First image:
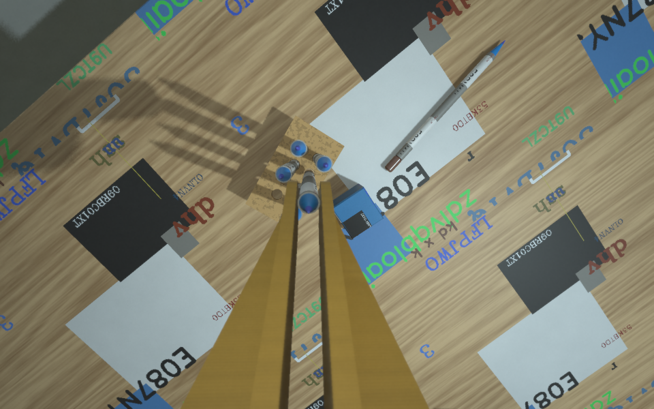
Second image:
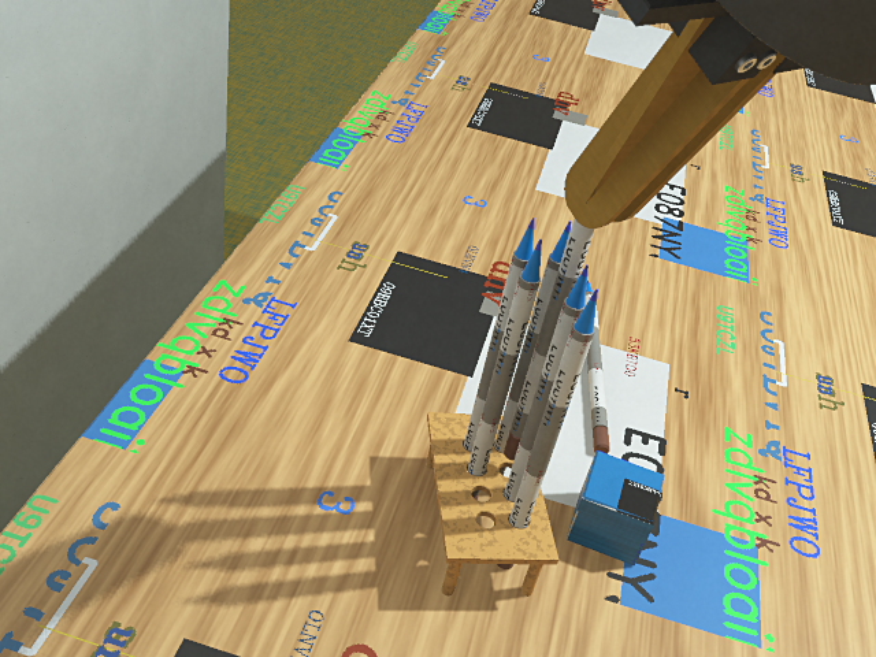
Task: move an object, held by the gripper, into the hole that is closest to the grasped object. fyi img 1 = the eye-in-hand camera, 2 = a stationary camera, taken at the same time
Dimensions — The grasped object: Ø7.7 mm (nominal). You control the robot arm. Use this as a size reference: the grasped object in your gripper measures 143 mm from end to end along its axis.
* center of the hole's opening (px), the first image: [309, 173]
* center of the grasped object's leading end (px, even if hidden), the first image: [308, 174]
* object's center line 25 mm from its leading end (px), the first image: [308, 177]
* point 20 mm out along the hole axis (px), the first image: [309, 175]
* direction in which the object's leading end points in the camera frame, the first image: [-0.06, -0.17, 0.98]
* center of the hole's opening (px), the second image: [508, 469]
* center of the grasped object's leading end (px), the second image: [512, 455]
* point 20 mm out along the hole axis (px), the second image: [518, 436]
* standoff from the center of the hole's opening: 8.7 mm
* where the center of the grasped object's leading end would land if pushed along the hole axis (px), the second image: [507, 469]
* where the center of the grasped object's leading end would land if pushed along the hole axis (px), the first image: [308, 173]
